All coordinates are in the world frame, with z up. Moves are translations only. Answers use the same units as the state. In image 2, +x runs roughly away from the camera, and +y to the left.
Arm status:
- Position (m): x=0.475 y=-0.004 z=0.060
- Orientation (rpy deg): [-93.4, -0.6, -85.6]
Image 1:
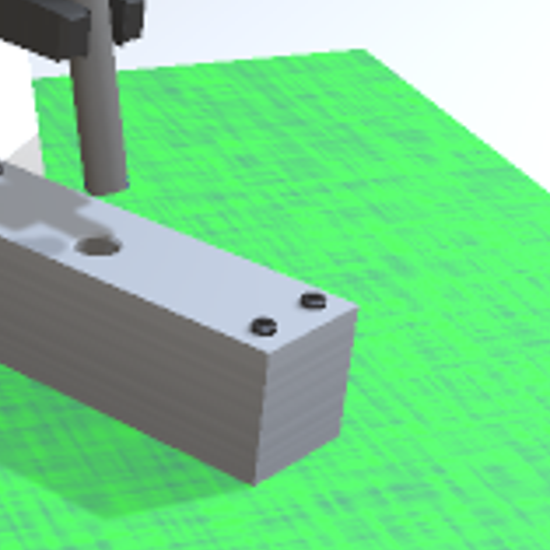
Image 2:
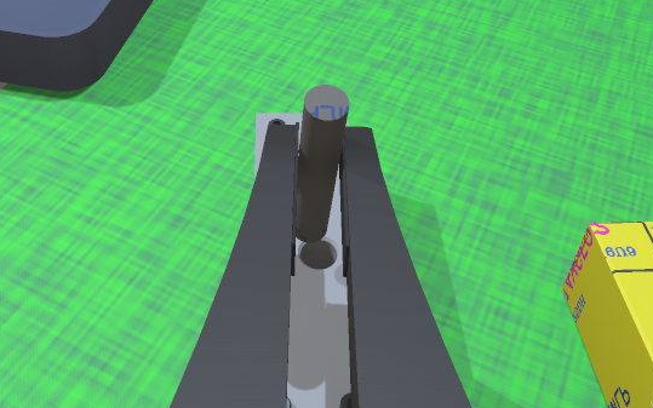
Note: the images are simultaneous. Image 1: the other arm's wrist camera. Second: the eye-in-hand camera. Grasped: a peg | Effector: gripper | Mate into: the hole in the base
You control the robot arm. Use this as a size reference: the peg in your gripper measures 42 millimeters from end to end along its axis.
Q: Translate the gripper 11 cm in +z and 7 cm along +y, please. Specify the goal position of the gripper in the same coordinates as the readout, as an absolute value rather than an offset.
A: x=0.475 y=0.066 z=0.170
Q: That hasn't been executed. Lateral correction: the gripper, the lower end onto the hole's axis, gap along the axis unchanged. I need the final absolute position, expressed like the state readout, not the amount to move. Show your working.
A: Now at x=0.475 y=-0.004 z=0.060
Move by x=0.001 y=-0.002 z=0.000
x: 0.475 + 0.001 = 0.476
y: -0.004 - 0.002 = -0.006
z: 0.060 + 0.000 = 0.060
Answer: x=0.476 y=-0.006 z=0.060
